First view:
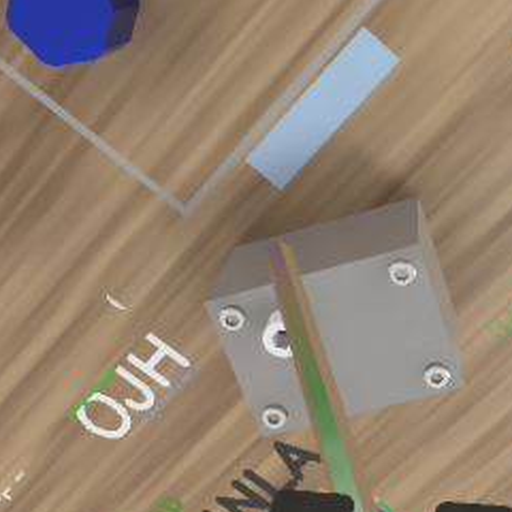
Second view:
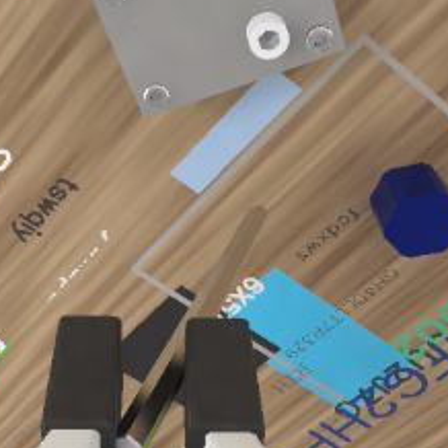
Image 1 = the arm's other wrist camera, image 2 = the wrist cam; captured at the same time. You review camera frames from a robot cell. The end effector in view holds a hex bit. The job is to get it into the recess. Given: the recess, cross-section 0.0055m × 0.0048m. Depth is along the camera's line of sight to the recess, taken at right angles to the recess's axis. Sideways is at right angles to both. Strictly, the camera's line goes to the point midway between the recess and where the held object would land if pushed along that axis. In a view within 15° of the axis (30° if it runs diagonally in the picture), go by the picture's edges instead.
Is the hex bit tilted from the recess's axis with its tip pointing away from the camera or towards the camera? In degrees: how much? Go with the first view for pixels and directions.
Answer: Towards, 4 deg
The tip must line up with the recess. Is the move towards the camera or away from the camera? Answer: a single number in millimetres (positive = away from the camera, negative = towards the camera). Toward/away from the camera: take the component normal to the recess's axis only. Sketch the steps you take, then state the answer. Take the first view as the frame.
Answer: The first view: tip at (278, 252), recess at (282, 339)
The second view: tip at (258, 214), recess at (269, 40)
Let g be the gap along the axis, d the offset away from the first view's camera, and s the offset to the right in the first view
s ≈ -7.2 mm
In the first view it looks -15.0 mm out along the axis: 0.53 g + 0.85 d + 0.03 s = -15.0
In the second view it looks 36.5 mm out along the axis: 0.38 g - 0.71 d - 0.59 s = 36.5
Solving: g = 24.2 mm, d = -32.5 mm
Final answer: 32.5
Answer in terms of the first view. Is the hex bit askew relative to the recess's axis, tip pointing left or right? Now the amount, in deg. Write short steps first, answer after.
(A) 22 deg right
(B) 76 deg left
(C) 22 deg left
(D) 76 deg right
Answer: Tip at (278, 252)
50 mm back along its center line: (340, 459)
If it were straight, that would be at (207, 413)
The difference has a component of 142.9 px right
At about 7.71 px/mm, that's 142.9 / 7.71 = 18.5 mm
Its rear end leans asin(18.5 / 50) = 22° that way, so its tip points left
Final answer: C
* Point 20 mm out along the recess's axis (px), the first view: (266, 389)
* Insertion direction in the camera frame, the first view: [0.02, -0.33, 0.94]
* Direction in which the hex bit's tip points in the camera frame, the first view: [-0.30, -0.49, 0.82]
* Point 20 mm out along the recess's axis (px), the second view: (281, 74)
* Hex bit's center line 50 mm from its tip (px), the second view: (196, 324)
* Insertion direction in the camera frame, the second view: [0.02, -0.53, 0.85]
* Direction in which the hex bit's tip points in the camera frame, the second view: [0.36, -0.35, 0.87]
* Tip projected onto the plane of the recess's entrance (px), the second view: (248, 162)
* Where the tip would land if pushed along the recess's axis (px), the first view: (297, 207)
